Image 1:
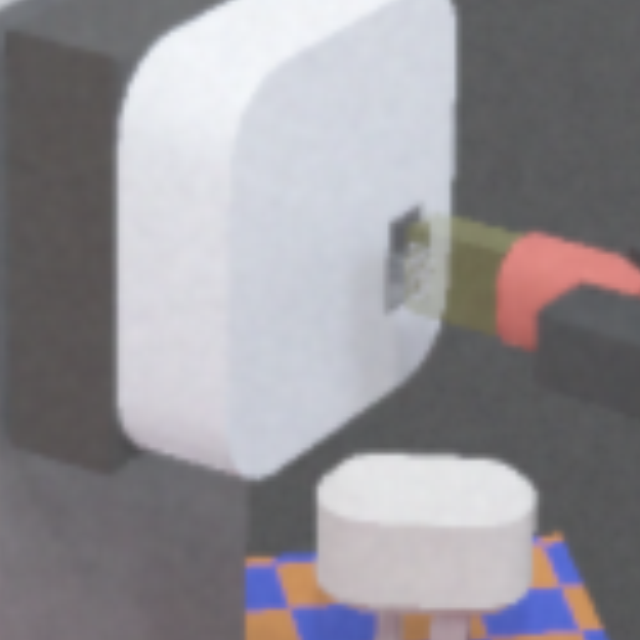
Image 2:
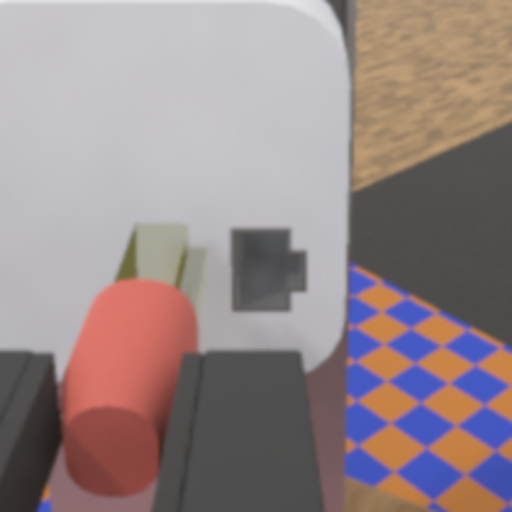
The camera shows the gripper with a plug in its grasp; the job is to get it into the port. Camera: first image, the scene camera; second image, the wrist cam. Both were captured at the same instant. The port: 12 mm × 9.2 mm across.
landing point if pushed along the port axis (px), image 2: (173, 228)
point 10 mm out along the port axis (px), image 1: (468, 276)
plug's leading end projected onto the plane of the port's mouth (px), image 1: (356, 243)

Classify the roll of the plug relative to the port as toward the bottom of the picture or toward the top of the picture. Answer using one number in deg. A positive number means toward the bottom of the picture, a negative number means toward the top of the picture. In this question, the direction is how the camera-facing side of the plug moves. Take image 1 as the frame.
-2

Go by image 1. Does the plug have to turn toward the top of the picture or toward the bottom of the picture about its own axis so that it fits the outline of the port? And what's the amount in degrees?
down, 2 degrees
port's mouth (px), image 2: (261, 270)
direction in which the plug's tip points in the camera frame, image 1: [-0.91, -0.22, 0.36]
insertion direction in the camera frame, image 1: [-0.91, -0.22, 0.36]
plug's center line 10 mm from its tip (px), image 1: (484, 278)
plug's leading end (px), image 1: (417, 260)
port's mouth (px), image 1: (403, 258)

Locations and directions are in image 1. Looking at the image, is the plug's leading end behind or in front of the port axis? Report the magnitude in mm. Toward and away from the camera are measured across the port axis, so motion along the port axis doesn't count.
in front, 13.6 mm
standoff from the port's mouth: 9.3 mm

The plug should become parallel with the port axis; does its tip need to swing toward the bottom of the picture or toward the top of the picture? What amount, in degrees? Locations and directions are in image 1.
0 degrees
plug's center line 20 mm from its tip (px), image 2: (136, 361)
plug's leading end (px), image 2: (163, 263)
